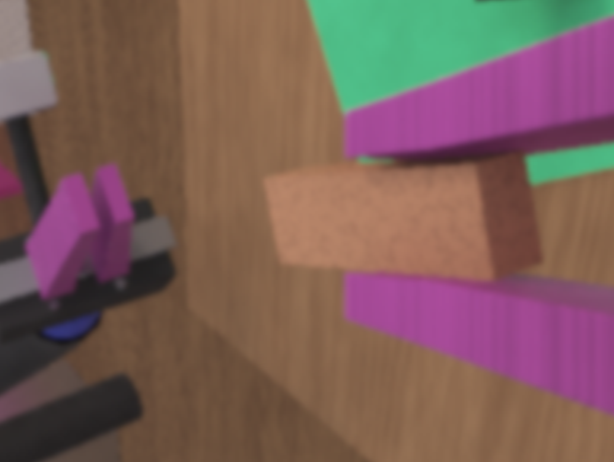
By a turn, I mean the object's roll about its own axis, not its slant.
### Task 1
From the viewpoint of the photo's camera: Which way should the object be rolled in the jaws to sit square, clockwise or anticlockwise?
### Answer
Clockwise
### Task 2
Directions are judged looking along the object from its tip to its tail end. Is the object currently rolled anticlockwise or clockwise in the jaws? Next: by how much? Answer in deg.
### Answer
Clockwise, 13.4 deg
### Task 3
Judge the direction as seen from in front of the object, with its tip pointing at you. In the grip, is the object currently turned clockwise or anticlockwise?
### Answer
Clockwise
